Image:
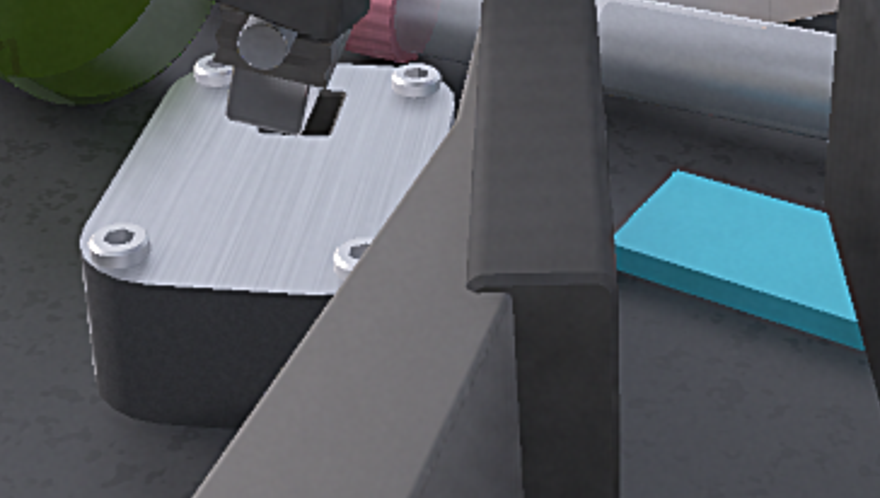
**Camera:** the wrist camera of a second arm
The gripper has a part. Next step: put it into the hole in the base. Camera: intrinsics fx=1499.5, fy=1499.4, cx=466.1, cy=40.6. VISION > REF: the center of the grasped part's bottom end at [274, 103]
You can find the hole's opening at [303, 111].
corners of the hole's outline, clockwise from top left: [279, 89], [343, 92], [327, 135], [260, 131]
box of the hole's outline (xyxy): [260, 89, 343, 135]
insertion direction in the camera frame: [-0.01, 0.91, 0.42]
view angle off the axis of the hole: 63°
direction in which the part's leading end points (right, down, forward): [-0.21, 0.88, 0.43]
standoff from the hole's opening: 16.4 mm
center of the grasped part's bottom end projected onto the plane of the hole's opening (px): [280, 237]
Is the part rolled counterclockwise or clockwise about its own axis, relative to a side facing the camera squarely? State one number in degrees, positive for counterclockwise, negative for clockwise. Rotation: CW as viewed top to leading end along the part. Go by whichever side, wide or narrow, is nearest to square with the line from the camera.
-8
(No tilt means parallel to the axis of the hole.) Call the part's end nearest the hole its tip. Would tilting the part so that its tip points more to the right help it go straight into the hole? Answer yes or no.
yes
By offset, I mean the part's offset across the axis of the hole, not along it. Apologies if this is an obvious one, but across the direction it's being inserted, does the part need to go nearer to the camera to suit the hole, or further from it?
further
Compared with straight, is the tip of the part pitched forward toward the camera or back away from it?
The tip is pitched back away from the camera.
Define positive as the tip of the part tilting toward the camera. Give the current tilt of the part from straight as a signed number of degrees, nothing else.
-3
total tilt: 12°
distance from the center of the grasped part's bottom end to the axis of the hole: 29.8 mm
